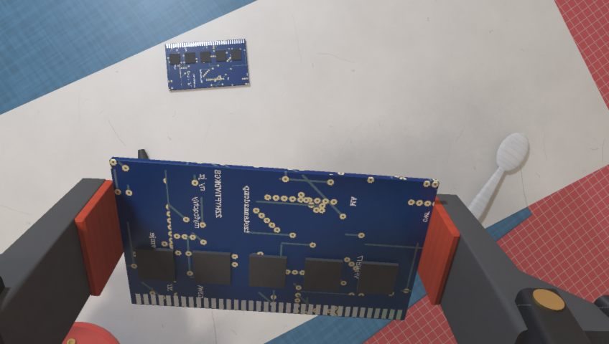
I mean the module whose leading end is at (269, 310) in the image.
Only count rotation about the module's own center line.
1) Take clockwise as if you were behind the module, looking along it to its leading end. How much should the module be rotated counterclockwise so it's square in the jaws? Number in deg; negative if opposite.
3

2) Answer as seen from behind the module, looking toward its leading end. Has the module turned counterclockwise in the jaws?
no

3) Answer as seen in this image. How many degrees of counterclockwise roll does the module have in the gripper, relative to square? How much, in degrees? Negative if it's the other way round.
-3
